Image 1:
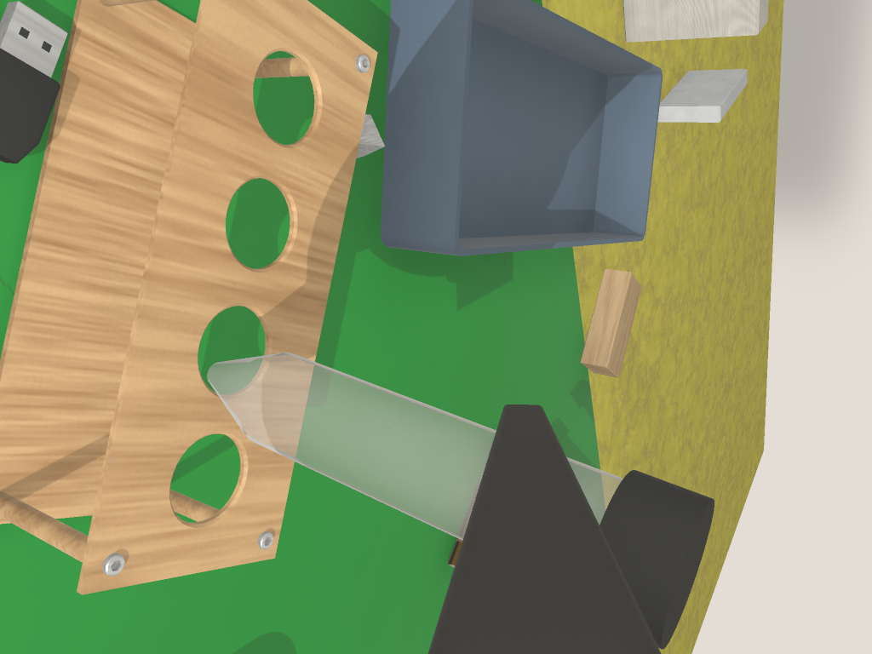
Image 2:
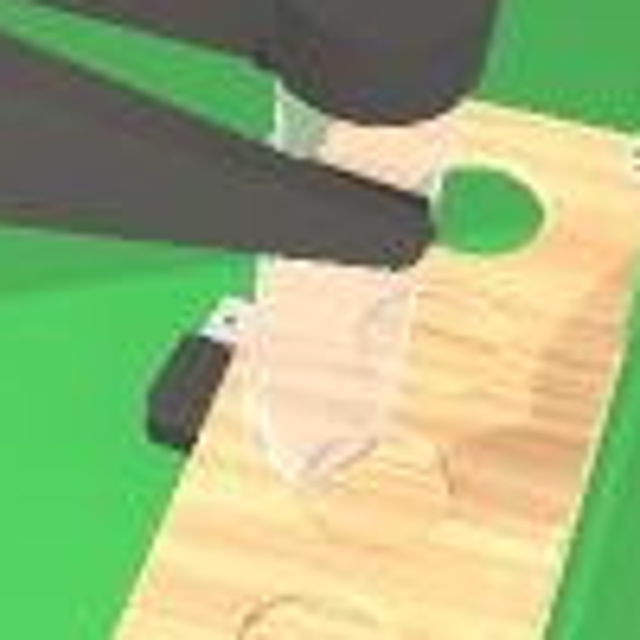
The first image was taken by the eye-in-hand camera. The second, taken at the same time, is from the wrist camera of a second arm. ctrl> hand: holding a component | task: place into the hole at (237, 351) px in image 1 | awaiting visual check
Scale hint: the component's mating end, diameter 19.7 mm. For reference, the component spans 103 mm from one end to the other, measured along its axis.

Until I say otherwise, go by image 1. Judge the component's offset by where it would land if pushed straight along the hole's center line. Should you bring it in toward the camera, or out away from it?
Out away from it

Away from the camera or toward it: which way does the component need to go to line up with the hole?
away

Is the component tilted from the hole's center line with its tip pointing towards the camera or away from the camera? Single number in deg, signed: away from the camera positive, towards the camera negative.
-4.7

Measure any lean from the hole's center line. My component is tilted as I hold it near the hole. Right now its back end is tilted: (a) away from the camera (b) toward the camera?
a
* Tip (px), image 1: (215, 373)
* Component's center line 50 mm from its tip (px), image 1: (403, 452)
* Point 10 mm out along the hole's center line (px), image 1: (267, 358)
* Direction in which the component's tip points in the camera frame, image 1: [-0.84, -0.26, 0.48]
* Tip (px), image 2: (305, 475)
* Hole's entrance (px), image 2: (377, 487)
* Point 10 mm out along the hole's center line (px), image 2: (382, 444)
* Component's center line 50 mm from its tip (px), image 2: (340, 267)
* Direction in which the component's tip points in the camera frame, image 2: [-0.03, 0.48, 0.87]
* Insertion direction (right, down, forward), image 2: [0.00, 0.59, 0.81]
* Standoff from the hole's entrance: 5.1 mm
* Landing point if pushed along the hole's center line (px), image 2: (304, 496)
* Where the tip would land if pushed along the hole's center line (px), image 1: (200, 368)
